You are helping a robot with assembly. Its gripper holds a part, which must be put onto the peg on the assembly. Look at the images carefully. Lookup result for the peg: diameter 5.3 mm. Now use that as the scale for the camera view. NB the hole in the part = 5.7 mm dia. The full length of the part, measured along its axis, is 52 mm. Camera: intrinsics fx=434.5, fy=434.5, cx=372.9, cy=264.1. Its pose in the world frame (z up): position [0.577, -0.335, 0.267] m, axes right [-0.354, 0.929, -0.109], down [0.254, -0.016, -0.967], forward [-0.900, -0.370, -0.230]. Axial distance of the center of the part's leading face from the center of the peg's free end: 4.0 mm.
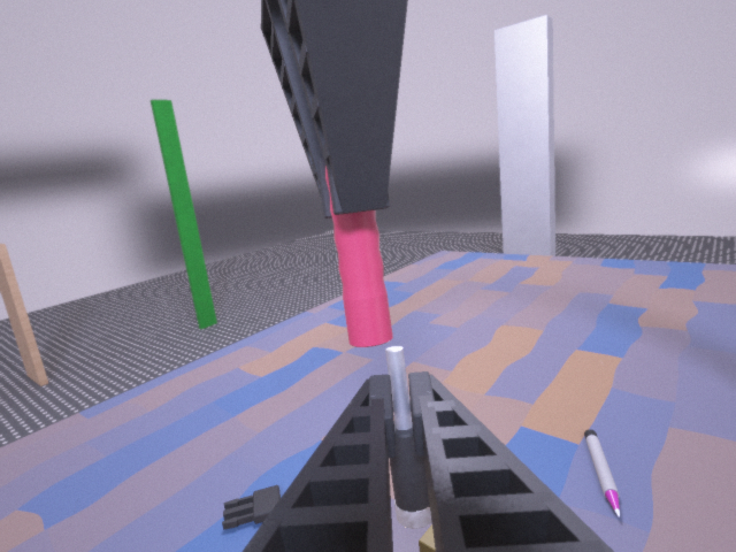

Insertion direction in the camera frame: [0.13, 0.99, 0.09]
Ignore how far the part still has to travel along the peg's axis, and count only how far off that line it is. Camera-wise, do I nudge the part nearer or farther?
farther
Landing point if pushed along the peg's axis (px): (373, 354)
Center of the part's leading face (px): (371, 340)
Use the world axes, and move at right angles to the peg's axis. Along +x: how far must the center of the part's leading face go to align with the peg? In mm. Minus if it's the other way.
-4
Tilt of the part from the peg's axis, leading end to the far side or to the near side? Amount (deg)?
0.0 degrees
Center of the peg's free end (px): (394, 349)
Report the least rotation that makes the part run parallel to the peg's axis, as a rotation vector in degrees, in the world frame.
[0, 0, 0]
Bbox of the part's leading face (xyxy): [349, 334, 393, 347]
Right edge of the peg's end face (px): (402, 347)
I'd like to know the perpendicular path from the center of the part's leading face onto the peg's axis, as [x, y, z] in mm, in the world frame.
[-4.4, 5.0, -0.2]
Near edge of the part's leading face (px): (371, 346)
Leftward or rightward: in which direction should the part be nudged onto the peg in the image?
Rightward
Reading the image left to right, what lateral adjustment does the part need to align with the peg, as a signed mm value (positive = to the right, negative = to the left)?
+6 mm
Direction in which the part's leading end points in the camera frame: [0.13, 0.99, 0.09]
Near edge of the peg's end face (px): (394, 351)
